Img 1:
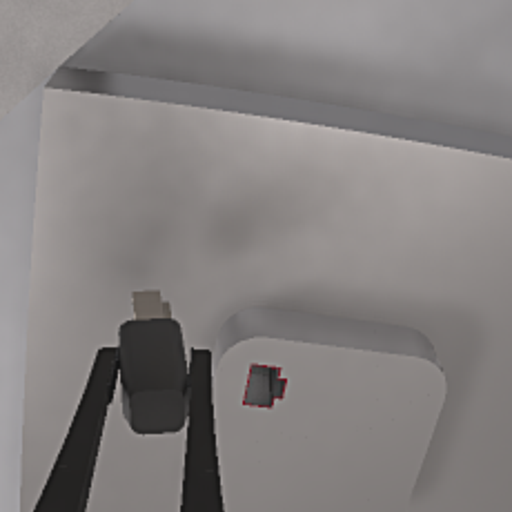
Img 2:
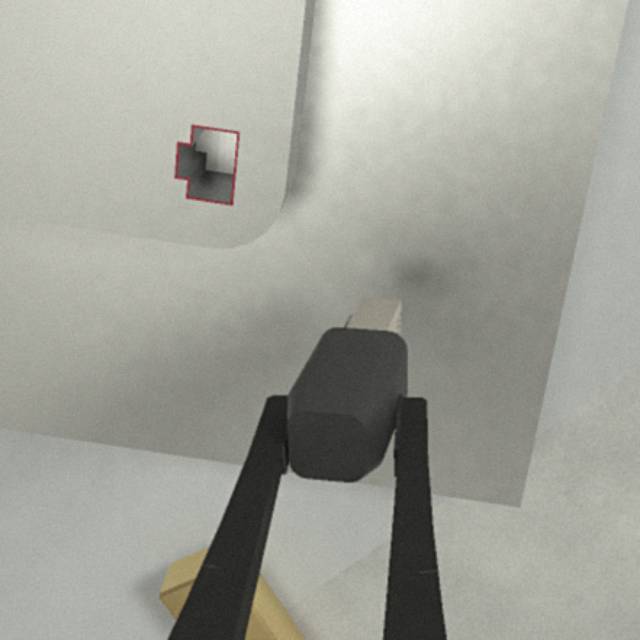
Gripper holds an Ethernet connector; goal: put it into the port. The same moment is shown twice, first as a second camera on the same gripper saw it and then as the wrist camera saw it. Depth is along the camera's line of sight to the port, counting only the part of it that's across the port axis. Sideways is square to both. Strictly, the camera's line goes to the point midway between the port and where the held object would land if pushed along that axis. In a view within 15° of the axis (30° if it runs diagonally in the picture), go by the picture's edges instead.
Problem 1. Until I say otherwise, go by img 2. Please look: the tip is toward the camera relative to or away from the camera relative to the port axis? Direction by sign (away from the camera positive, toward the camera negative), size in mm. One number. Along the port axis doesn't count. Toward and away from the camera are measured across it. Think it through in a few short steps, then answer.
Img 2: tip at (382, 329), port at (212, 165)
Img 1: tip at (146, 311), port at (261, 386)
Let g be the gap along the axis, d the offset away from img 2's camera, and s the offset to the right in img 2
s ≈ 36.4 mm
In img 2 it looks 7.9 mm out along the axis: 0.36 g + 0.91 d - 0.22 s = 7.9
In img 1 it looks -20.0 mm out along the axis: 0.56 g - 0.75 d - 0.36 s = -20.0
Solving: g = 7.3 mm, d = 14.6 mm
Answer: 14.6

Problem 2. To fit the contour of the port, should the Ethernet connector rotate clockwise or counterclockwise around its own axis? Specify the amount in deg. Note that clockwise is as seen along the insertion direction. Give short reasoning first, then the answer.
Across its tip, its midline runs from (357, 328) to (407, 331)
Matched to the port, that would run from (357, 324) to (407, 335)
So it's rolled about 8° counterclockwise
Answer: clockwise, 8 degrees
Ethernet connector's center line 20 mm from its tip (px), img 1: (151, 355)
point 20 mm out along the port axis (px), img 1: (264, 431)
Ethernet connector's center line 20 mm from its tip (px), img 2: (358, 381)
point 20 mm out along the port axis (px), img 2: (187, 204)
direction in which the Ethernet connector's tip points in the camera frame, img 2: [0.18, -0.39, 0.90]
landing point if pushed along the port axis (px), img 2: (385, 312)
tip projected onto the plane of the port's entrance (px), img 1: (149, 297)

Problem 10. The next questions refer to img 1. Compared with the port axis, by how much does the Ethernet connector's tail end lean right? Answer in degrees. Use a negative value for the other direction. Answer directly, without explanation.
7
